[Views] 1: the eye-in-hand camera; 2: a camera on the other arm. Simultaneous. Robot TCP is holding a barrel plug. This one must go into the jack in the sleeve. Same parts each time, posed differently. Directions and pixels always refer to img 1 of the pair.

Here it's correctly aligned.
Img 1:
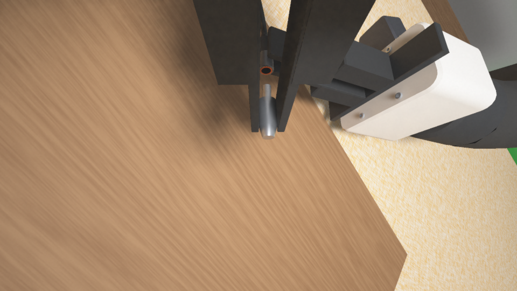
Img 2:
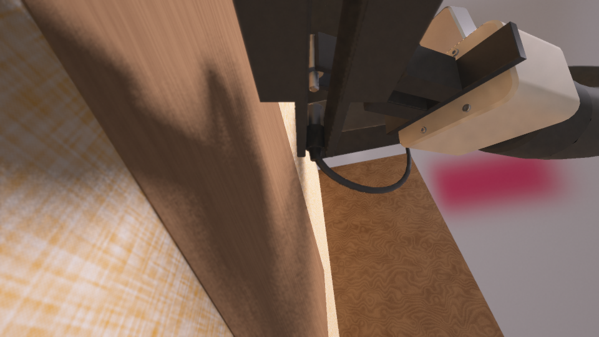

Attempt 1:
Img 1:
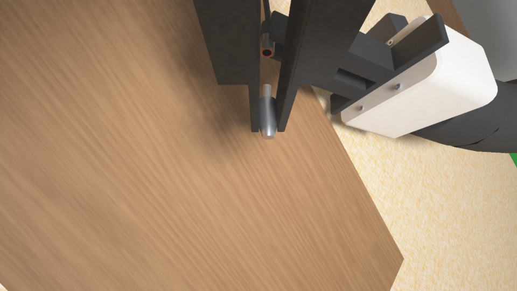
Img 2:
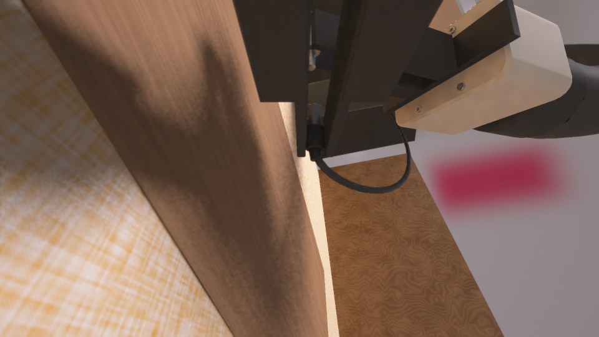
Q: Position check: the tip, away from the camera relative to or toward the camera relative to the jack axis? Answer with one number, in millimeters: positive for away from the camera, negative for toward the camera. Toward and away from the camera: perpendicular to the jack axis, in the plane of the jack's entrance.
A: 2.0
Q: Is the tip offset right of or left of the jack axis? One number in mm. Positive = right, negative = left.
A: 0.7
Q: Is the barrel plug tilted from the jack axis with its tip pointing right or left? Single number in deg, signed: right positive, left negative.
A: -4
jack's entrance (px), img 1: [266, 52]
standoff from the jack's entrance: 24.1 mm

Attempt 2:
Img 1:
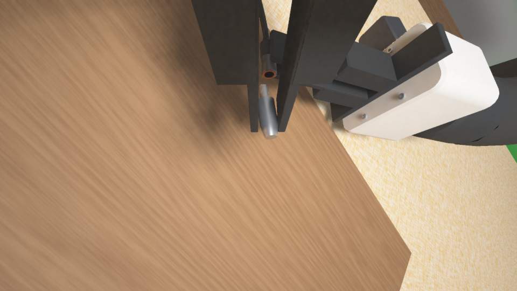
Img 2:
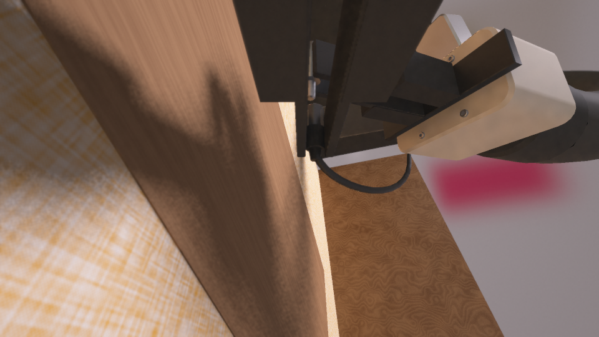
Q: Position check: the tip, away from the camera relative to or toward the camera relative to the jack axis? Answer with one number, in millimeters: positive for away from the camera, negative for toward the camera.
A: 0.1
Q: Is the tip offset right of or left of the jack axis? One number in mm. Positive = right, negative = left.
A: -4.4
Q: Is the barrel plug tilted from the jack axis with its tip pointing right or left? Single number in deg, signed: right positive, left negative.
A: -5
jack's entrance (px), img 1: [269, 74]
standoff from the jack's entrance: 7.8 mm
